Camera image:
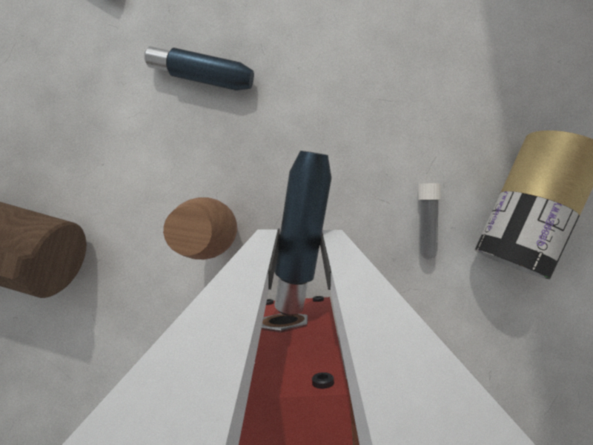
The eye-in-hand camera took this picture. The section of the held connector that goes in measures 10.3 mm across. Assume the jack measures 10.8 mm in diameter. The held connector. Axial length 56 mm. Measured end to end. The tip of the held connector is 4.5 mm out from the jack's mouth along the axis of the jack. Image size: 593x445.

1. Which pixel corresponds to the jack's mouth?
[283, 319]

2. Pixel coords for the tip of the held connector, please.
[288, 310]

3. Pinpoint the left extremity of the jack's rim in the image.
[268, 321]

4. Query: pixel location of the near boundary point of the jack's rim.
[283, 324]

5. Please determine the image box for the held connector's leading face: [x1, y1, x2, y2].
[278, 305, 298, 315]

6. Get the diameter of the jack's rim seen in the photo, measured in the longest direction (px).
29

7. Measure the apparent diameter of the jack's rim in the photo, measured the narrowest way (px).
9

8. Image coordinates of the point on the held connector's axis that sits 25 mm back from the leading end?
[299, 244]

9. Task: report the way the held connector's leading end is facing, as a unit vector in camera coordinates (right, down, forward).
[-0.15, 0.96, 0.23]

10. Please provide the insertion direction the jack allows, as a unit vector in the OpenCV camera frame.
[0.08, 1.00, 0.03]

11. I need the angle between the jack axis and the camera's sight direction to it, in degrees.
73.1

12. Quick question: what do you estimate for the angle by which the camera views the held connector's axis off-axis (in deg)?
62.3

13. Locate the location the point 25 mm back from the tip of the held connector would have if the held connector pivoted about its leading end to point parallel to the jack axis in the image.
[282, 240]

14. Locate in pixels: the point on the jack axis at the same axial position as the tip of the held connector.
[282, 307]

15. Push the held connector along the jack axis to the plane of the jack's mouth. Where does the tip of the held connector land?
[289, 323]

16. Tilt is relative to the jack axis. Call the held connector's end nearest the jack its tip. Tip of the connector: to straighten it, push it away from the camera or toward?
Toward

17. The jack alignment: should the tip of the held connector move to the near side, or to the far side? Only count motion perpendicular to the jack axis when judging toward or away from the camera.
far side

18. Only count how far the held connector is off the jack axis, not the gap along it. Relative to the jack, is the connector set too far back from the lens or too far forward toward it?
Too far forward toward the lens, 4 mm.

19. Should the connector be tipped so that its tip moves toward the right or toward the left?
Its tip should move toward the right.

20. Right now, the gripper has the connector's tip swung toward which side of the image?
Left
